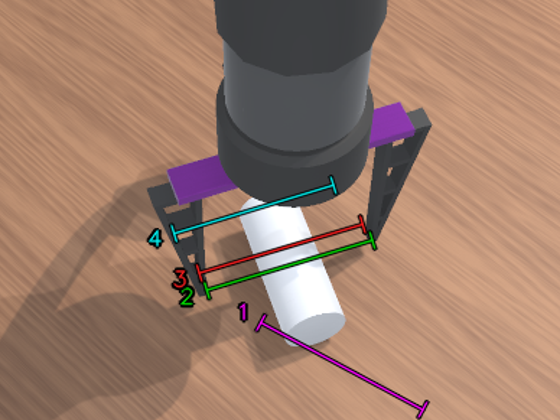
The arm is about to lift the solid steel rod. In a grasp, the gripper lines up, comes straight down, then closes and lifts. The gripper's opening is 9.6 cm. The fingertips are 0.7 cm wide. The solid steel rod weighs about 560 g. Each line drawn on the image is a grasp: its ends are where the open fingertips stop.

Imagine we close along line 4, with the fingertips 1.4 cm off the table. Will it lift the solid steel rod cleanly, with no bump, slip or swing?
No
